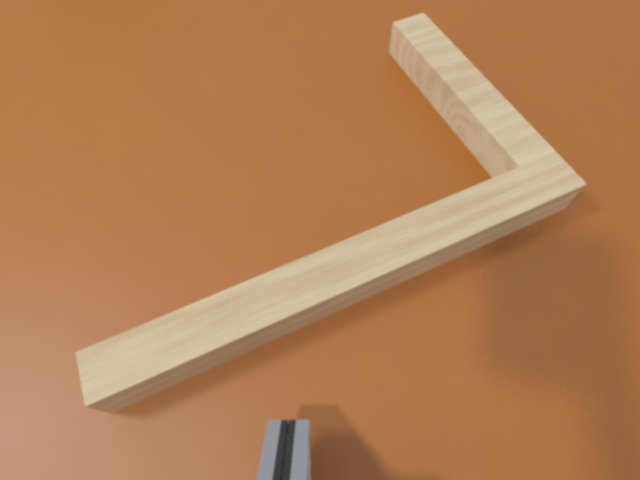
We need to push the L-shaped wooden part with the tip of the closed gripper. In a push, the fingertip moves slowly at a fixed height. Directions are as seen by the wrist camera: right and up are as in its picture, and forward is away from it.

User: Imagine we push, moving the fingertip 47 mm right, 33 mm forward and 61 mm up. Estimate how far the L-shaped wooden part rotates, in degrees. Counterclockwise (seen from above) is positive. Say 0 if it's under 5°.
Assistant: 0

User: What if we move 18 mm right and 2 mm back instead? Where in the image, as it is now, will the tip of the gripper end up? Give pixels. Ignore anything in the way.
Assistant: (360, 454)
